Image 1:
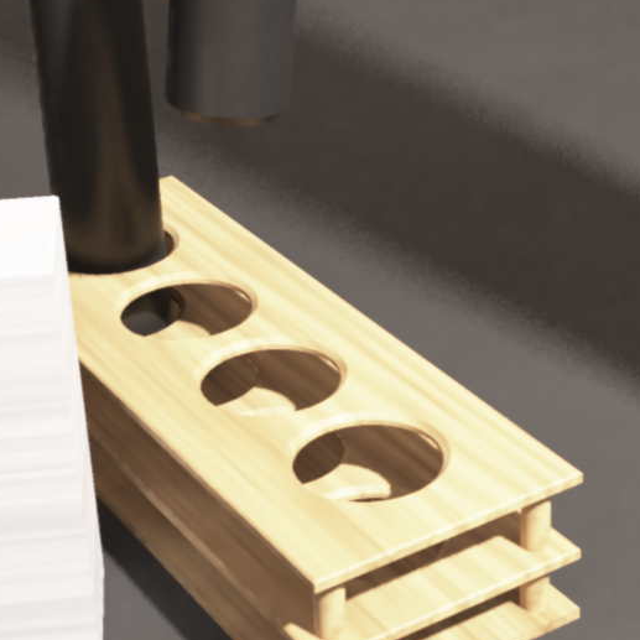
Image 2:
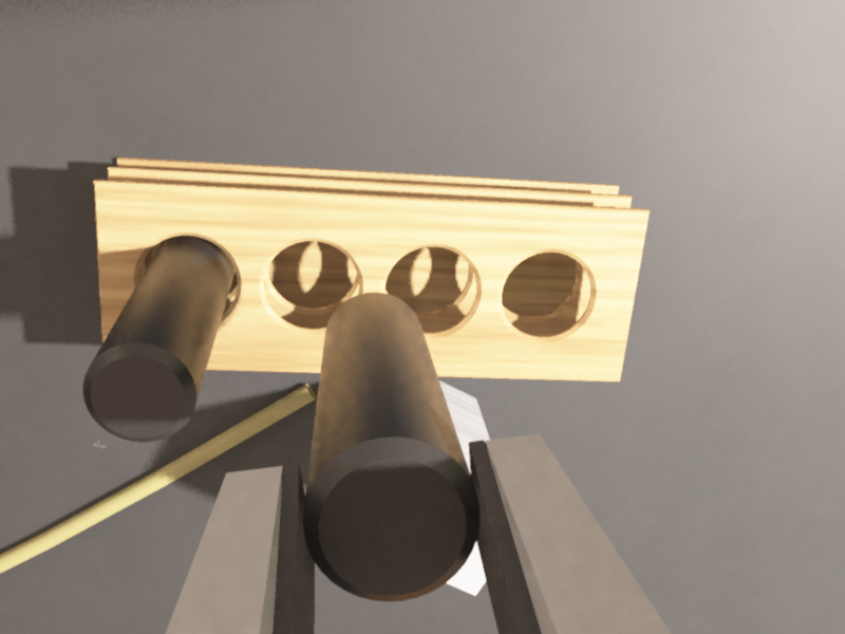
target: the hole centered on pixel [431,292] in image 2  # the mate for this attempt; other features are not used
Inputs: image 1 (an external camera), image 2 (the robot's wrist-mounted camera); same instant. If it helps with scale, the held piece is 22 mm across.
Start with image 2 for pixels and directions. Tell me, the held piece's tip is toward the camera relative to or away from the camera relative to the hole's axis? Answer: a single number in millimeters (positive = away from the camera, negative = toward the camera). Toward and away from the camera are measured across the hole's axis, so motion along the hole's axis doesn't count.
-9.1

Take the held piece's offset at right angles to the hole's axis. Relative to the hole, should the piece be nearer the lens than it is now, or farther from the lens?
Farther

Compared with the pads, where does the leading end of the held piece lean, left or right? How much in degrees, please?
0°
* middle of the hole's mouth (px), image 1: [270, 374]

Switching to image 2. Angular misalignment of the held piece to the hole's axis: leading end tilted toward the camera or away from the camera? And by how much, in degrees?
away, 9°

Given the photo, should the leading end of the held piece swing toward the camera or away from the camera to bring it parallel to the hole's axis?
toward
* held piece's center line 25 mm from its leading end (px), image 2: [376, 368]
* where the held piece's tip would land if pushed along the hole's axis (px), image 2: [366, 274]
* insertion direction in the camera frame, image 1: [0.02, 0.88, 0.47]
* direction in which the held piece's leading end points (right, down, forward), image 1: [-0.10, 0.92, 0.37]
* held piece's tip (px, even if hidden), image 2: [373, 338]
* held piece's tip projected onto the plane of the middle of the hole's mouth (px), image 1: [242, 327]
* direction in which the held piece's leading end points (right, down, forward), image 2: [-0.08, -0.22, 0.97]
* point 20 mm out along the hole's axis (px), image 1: [263, 276]
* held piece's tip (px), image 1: [226, 111]
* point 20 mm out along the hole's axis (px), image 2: [439, 319]
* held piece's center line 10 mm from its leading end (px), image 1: [229, 56]

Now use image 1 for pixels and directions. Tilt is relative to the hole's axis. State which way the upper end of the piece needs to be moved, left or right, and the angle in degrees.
Left, 7 degrees

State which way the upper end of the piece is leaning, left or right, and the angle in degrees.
Right, 7 degrees
